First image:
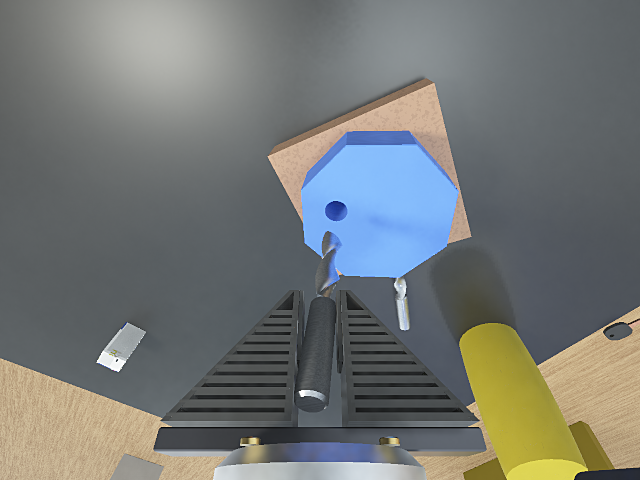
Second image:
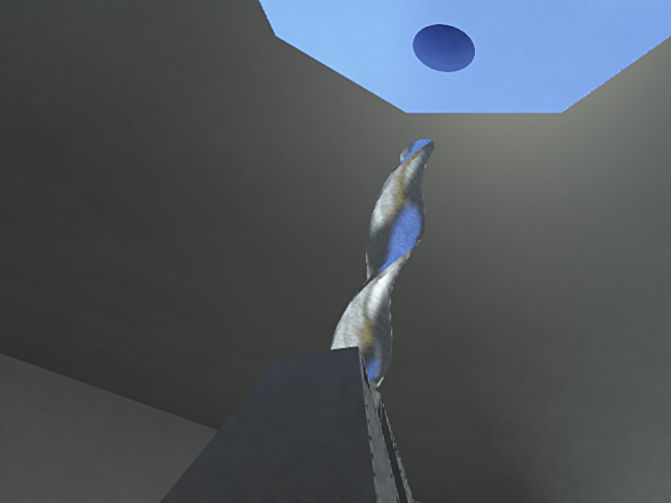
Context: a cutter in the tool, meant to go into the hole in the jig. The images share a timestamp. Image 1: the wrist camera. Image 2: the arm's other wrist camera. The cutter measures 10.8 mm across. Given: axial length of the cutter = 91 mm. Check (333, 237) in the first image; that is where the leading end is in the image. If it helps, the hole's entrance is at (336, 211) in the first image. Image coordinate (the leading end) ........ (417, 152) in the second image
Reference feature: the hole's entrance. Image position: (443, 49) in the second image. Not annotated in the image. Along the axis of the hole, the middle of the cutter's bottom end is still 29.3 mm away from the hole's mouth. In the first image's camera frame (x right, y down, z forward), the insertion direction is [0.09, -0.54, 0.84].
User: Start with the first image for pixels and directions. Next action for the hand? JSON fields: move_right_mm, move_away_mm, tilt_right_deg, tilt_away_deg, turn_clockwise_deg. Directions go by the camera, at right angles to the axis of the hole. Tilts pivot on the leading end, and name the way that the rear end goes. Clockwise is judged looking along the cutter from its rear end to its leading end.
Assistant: {"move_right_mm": 0.1, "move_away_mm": -0.7, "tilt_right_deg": 1, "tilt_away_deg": 0, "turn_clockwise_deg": 0}
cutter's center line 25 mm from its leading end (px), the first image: (329, 266)
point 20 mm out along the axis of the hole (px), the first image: (334, 227)
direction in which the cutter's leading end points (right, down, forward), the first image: [0.11, -0.54, 0.84]
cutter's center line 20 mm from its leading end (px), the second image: (393, 234)
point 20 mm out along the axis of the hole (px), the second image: (423, 116)
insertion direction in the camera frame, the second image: [0.28, -0.84, 0.47]
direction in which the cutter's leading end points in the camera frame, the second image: [0.27, -0.85, 0.46]
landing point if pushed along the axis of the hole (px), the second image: (446, 49)
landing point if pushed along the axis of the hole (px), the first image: (335, 212)
